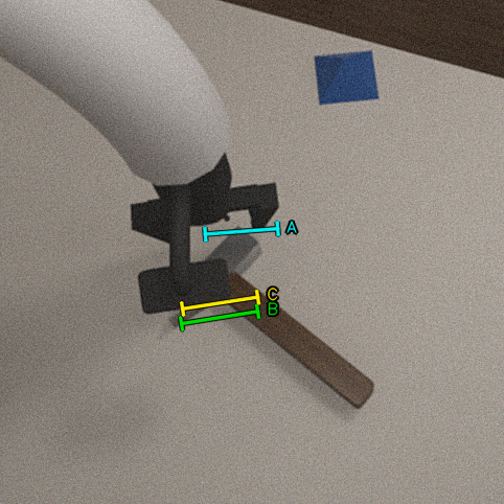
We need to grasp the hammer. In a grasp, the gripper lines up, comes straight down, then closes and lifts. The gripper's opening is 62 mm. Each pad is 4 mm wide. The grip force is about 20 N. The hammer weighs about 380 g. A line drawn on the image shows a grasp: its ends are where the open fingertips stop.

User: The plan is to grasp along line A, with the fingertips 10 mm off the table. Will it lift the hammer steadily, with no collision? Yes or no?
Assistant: No
